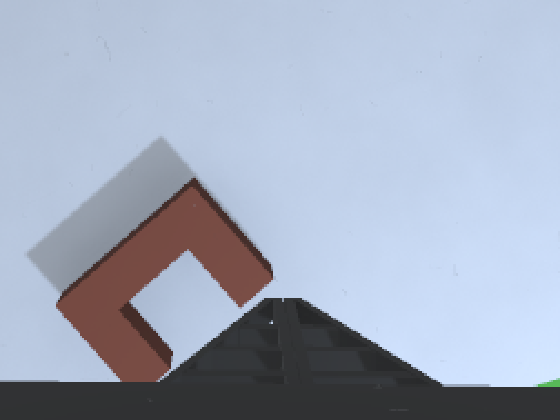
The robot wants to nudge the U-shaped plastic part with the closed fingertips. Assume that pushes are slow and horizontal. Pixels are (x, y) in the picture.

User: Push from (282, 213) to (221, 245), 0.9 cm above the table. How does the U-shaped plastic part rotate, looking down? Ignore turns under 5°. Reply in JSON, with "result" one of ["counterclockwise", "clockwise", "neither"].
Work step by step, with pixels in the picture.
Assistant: In the picture, it goes mostly left.
The center of mass is at (159, 277).
The push's line passes through the center of mass.
Pushing left, through the center of mass, slides it with almost no turn.
Answer: {"result": "neither"}
